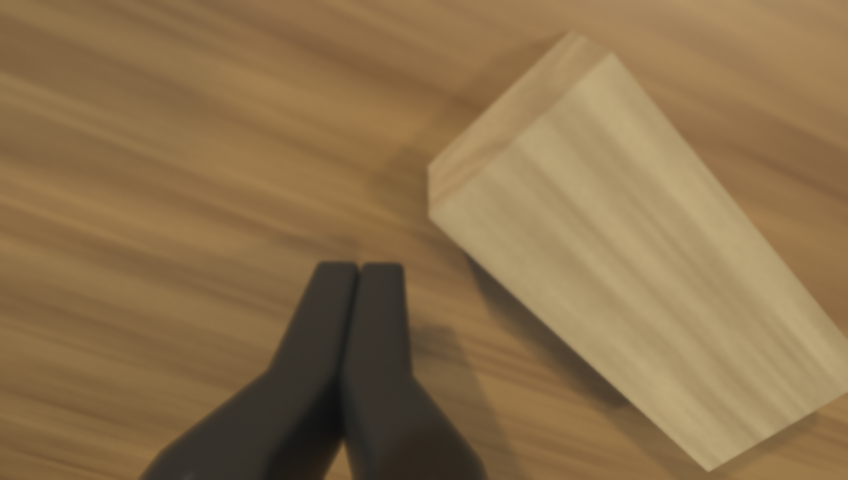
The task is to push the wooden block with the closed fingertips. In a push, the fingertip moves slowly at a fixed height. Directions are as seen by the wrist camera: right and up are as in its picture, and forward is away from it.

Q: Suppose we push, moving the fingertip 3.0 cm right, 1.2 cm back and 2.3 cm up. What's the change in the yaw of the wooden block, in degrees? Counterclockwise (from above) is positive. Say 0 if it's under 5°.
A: -28

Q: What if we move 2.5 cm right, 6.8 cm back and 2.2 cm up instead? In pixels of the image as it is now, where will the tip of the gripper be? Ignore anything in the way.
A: (643, 65)

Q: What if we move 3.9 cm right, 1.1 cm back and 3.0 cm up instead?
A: (597, 123)

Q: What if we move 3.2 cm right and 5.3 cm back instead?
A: (655, 363)
